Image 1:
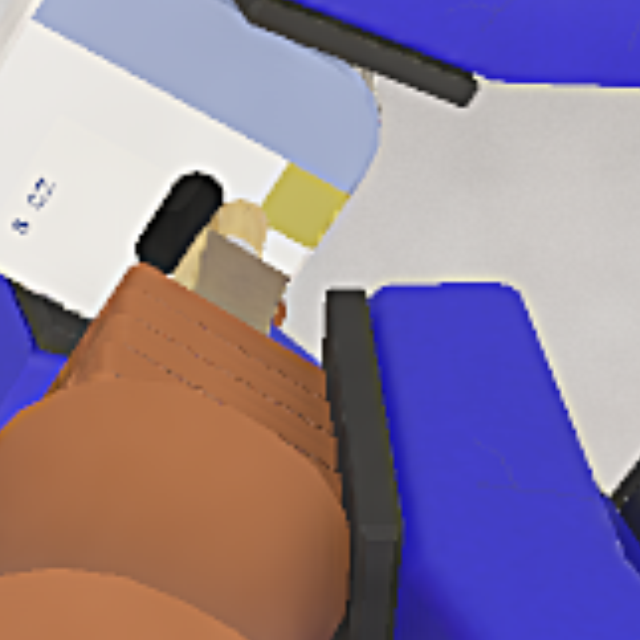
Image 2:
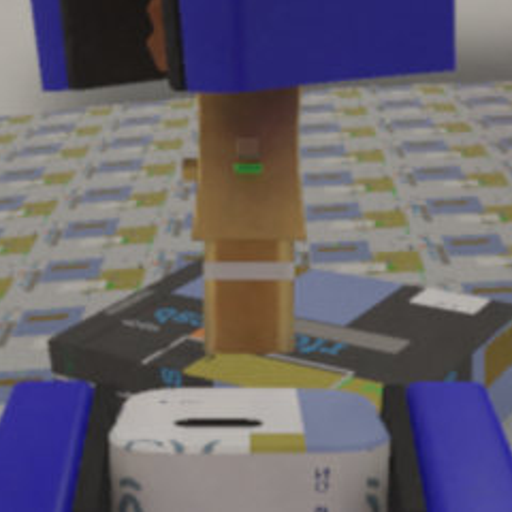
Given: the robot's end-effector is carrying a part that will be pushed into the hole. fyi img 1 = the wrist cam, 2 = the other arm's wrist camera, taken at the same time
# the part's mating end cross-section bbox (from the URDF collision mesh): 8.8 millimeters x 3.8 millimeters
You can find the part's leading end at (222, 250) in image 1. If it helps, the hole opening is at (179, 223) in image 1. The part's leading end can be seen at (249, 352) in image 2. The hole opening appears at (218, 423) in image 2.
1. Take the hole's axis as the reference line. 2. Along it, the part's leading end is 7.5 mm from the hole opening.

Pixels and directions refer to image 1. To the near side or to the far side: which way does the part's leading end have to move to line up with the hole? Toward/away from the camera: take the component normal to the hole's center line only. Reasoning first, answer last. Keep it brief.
Image 1: tip at (222, 250), hole at (179, 223)
Image 2: tip at (249, 352), hole at (218, 423)
Let g be the gap along the axis, d the offset away from image 1's camera, and s the offset to the right in image 1
s ≈ 3.2 mm
In image 1 it looks 1.6 mm out along the axis: 0.43 g + 0.9 d - 0.02 s = 1.6
In image 2 it looks 6.9 mm out along the axis: 0.97 g - 0.1 d - 0.21 s = 6.9
Solving: g = 7.6 mm, d = -1.8 mm
Final answer: Far side
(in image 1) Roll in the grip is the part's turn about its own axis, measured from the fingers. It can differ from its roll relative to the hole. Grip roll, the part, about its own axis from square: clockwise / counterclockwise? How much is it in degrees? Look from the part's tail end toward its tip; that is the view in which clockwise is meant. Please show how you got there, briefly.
Across its tip, its midline runs from (200, 236) to (244, 263)
Square in the fingers, that would run from (197, 248) to (248, 251)
So it's rolled about 31° clockwise
Final answer: Clockwise, 31 deg
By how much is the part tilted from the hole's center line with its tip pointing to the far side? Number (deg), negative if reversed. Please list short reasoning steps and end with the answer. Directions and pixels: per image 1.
If it were straight, the part would be seen about 26° from end-on
It's seen about 24° from end-on
Its tail end leans 26 - 24 = 2° to the near side, so its tip points to the far side
Final answer: +2
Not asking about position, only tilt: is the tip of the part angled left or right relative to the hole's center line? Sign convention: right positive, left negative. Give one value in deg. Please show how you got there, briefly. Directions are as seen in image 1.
Tip at (222, 250)
30 mm back along its center line: (165, 457)
If it were straight, that would be at (215, 483)
The difference has a component of 50.7 px left
At about 17.5 px/mm, that's 50.7 / 17.5 = 2.9 mm
Its tail end leans asin(2.9 / 30) = 6° that way, so its tip points right
Final answer: +6
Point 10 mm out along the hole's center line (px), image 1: (175, 286)
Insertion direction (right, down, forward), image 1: [0.06, -0.47, 0.88]
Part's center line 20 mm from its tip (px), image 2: (249, 146)
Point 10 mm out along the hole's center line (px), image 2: (218, 324)
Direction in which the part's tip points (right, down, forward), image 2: [0.00, 0.99, 0.13]
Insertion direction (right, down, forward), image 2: [0.00, 0.97, 0.23]
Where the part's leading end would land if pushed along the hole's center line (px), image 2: (248, 427)
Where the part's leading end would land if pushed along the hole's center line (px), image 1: (224, 203)
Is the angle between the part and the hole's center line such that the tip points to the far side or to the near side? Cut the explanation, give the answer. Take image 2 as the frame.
Near side
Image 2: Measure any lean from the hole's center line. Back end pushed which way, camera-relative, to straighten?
Toward the camera.
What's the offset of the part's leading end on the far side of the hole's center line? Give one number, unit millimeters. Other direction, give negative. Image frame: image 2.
-2.0
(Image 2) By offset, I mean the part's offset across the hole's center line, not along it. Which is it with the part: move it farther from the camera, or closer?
Move it farther from the camera, 2.0 mm.
